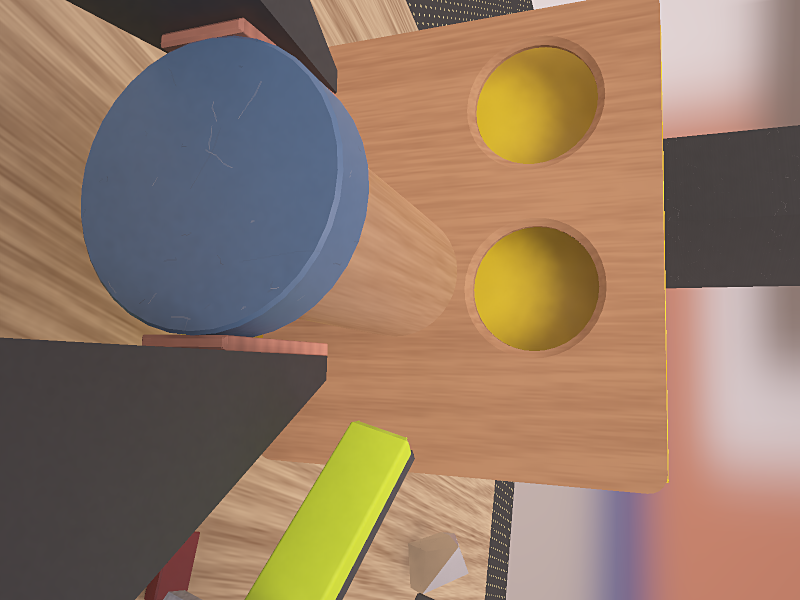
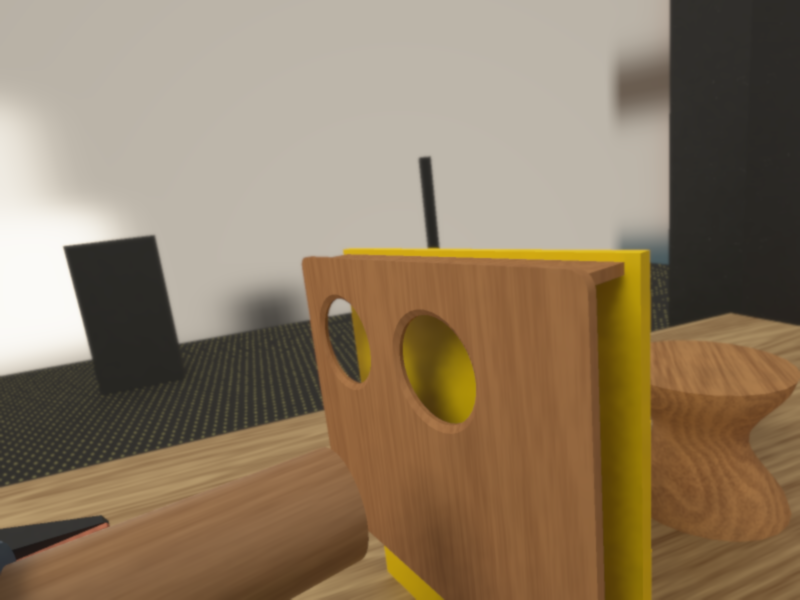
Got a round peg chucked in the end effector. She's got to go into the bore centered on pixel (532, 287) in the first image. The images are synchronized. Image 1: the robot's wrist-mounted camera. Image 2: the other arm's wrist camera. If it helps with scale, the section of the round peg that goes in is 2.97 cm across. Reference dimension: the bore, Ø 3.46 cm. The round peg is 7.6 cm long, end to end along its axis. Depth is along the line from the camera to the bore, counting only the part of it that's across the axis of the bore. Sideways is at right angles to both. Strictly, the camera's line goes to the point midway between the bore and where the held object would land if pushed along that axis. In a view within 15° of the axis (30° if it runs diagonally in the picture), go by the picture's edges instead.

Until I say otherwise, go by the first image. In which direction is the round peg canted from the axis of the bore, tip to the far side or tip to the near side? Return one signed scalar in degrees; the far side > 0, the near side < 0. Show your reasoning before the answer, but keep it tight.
If it were straight, the round peg would be seen about 24° from end-on
It's seen about 21° from end-on
Its back end leans 24 - 21 = 3° to the near side, so its tip points to the far side
Answer: 3
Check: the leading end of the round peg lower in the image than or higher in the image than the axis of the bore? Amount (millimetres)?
Lower, 11.1 mm
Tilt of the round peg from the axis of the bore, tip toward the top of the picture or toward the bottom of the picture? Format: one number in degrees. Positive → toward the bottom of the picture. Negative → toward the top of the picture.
2
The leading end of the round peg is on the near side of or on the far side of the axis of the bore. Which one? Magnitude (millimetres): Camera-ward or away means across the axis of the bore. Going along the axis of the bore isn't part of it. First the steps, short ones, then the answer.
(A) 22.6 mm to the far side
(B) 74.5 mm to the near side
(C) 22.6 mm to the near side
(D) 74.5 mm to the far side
The first image: tip at (395,273), bore at (532,287)
The second image: tip at (338,502), bore at (430,371)
Let g be the gap along the axis, d the offset away from the first image's camera, and s the offset downward in the first image
s ≈ 11.1 mm
In the first image it looks 28.5 mm out along the axis: 0.22 g + 0.97 d - 0.13 s = 28.5
In the second image it looks 35.6 mm out along the axis: 0.81 g + 0.45 d - 0.37 s = 35.6
Solving: g = 36.5 mm, d = 22.6 mm
Answer: A
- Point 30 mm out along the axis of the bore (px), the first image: (507,271)
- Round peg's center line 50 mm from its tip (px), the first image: (296,226)
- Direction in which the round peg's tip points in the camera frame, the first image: [0.32, 0.12, 0.94]
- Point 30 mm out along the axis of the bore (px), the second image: (344,406)
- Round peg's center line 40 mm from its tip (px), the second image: (175,577)
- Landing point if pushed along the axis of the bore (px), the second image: (439,448)
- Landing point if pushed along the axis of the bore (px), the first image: (444,291)
